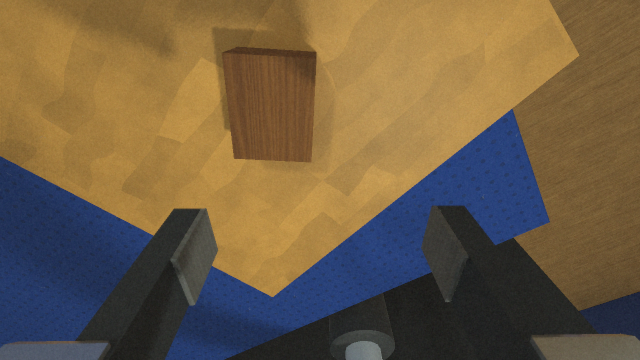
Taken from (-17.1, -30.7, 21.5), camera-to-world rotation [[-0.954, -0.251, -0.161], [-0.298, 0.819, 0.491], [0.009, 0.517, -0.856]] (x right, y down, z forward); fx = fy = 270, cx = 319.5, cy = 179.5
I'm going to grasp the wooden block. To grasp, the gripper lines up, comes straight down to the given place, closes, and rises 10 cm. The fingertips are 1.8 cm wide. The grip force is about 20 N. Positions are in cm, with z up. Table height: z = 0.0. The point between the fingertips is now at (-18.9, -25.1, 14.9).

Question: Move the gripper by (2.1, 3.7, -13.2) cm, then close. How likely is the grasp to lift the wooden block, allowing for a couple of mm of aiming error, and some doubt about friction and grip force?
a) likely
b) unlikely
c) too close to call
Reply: a

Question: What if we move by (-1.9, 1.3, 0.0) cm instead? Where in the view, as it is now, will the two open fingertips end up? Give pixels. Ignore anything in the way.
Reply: (263, 267) and (455, 265)

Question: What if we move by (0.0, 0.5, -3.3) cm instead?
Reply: (236, 186) and (394, 184)

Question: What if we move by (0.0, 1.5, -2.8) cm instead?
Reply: (230, 211) and (387, 209)
